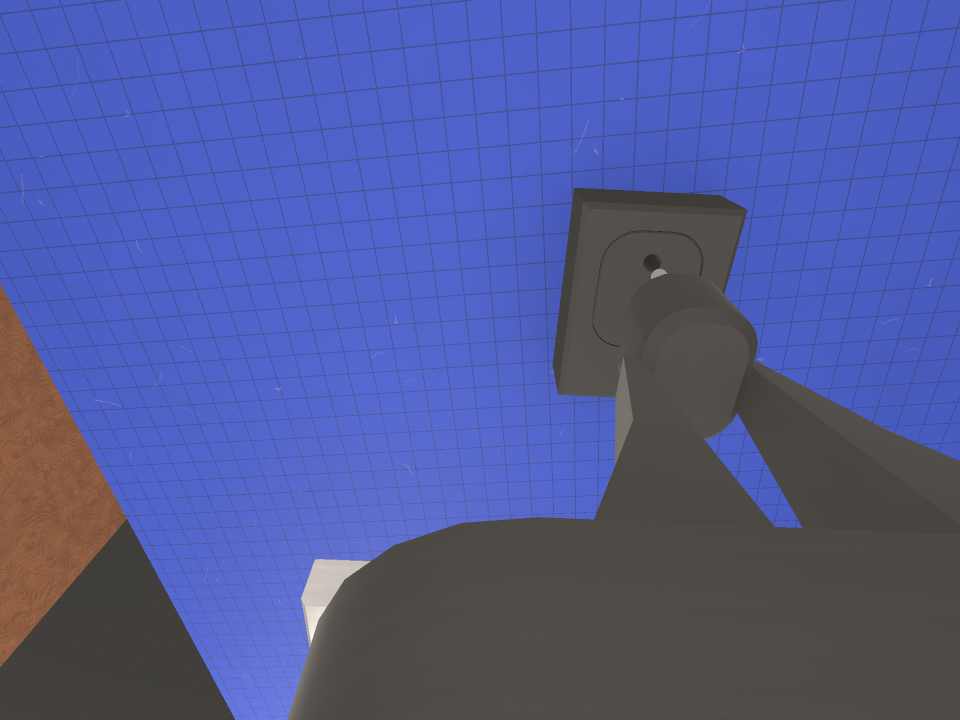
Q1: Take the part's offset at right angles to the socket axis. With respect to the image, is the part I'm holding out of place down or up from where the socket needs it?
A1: down
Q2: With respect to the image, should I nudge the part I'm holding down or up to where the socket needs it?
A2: up
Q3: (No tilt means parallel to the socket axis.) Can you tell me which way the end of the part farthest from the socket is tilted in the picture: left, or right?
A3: Left
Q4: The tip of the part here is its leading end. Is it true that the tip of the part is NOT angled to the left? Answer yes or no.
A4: yes
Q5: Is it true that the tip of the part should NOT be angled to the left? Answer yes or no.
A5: no
